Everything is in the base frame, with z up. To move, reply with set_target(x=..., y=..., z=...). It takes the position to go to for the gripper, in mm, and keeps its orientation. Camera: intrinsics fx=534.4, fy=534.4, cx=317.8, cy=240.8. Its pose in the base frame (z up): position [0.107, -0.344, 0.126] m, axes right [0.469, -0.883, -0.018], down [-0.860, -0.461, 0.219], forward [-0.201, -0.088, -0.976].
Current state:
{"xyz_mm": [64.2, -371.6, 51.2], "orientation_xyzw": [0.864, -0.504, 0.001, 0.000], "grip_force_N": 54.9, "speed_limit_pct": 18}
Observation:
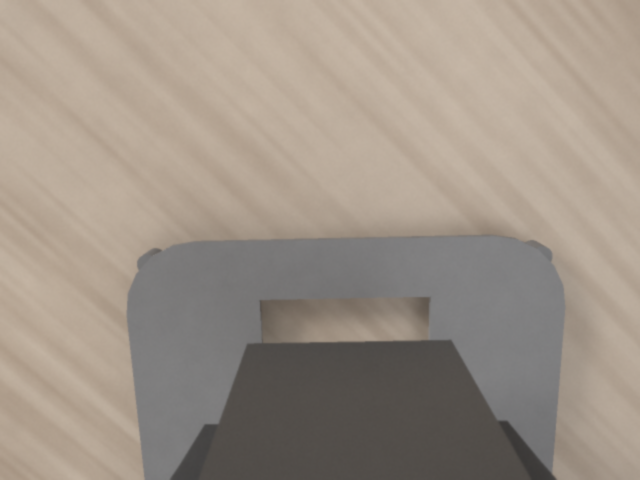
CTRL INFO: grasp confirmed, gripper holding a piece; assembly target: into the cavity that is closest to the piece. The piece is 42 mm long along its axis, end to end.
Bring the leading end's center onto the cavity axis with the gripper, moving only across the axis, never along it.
set_target(x=64.3, y=-371.6, z=51.2)

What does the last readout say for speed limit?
18%

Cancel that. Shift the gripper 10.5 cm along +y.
set_target(x=64.2, y=-266.6, z=51.2)
